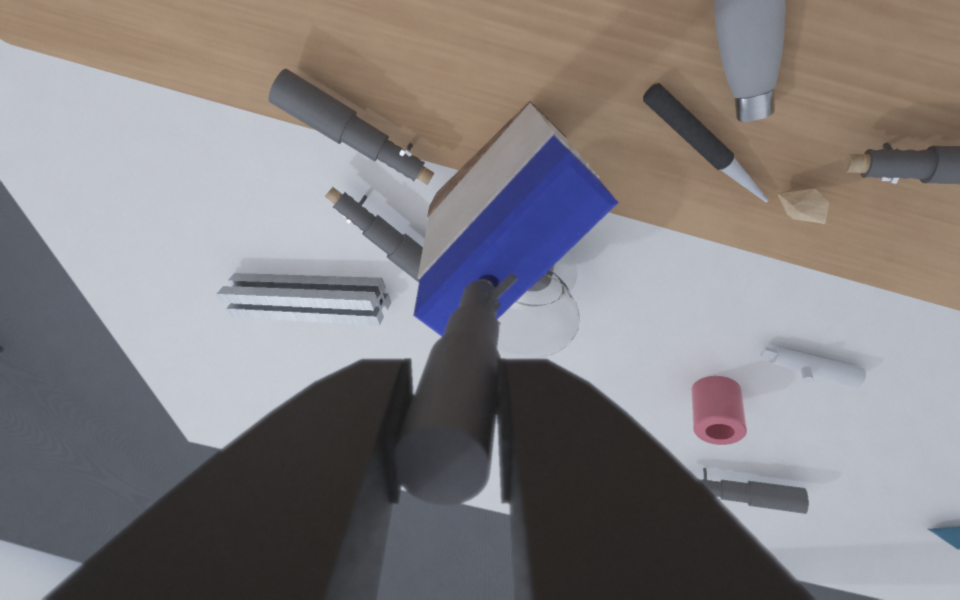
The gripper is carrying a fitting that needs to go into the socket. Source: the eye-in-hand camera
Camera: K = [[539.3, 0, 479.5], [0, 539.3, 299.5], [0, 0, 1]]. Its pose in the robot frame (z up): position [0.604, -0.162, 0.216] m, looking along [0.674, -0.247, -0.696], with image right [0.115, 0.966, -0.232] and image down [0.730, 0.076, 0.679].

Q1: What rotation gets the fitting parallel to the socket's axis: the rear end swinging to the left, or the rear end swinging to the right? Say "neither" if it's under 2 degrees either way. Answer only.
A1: Right
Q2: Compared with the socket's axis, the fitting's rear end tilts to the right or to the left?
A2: Left
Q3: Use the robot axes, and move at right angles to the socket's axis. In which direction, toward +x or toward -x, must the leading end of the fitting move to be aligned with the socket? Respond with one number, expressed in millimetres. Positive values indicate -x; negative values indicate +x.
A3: 0.3
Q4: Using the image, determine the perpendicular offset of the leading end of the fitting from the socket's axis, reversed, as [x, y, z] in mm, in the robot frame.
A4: [-0.3, 1.6, -0.6]
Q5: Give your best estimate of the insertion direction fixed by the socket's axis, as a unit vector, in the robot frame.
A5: [0.26, -0.28, -0.92]
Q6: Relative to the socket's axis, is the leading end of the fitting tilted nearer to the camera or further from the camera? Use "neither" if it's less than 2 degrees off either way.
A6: Further
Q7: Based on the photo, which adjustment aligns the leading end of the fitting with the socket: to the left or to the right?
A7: Right
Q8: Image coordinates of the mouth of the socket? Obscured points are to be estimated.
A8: (488, 285)
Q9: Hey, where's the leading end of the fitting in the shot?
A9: (482, 289)
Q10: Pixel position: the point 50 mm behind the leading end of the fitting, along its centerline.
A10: (460, 383)
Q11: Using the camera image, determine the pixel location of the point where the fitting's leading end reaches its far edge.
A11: (483, 299)
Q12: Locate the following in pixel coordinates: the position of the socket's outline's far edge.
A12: (488, 296)
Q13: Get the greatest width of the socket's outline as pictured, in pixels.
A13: 25 px
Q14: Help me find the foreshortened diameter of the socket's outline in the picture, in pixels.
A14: 22 px
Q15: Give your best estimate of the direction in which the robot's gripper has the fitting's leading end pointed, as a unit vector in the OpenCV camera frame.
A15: [0.09, -0.40, 0.91]
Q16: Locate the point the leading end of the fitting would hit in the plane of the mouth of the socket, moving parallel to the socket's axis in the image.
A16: (482, 287)
